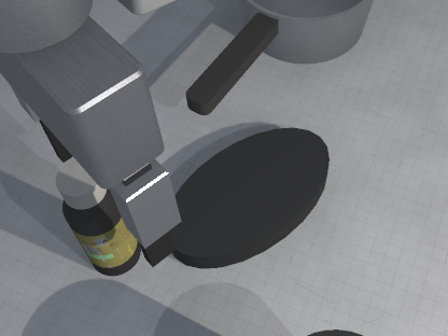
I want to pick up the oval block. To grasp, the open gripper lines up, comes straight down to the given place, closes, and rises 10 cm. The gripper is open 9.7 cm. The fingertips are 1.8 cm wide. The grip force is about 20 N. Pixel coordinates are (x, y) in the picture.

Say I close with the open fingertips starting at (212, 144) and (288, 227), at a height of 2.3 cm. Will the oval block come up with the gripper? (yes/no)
no
